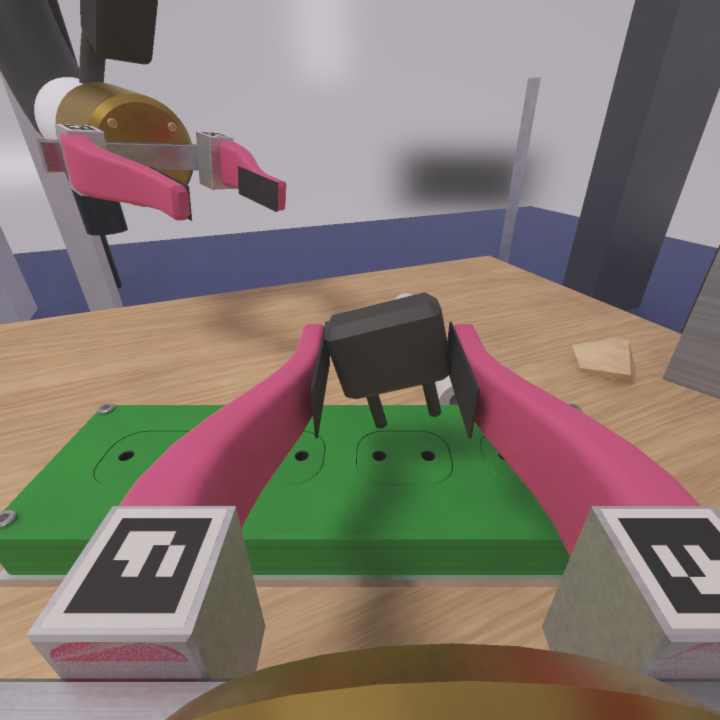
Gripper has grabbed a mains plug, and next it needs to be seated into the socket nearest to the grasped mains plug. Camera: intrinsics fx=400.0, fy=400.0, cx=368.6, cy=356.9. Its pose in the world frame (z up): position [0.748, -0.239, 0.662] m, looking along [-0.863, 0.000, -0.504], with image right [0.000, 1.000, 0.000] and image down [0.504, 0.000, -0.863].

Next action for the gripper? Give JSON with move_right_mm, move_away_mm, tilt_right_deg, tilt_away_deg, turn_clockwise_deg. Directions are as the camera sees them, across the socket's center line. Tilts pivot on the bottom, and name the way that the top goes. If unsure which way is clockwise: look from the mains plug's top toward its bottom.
{"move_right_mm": -0.9, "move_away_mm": 6.1, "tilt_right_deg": 14, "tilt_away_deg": 3, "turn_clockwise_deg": 1}
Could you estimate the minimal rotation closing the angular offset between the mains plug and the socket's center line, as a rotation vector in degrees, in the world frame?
[-14, -1, 0]
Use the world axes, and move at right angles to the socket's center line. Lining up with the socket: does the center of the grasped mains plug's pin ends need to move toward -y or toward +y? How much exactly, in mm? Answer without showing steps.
0.1 mm -y
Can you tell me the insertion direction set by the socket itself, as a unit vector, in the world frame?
[0.00, 0.00, -1.00]
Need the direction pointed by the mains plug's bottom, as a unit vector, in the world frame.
[-0.02, 0.25, -0.97]
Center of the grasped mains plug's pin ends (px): (408, 419)
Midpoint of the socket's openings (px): (403, 455)
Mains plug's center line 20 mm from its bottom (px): (395, 373)
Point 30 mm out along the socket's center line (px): (407, 392)
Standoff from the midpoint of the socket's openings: 22.9 mm
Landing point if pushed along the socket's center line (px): (405, 467)
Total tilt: 15°
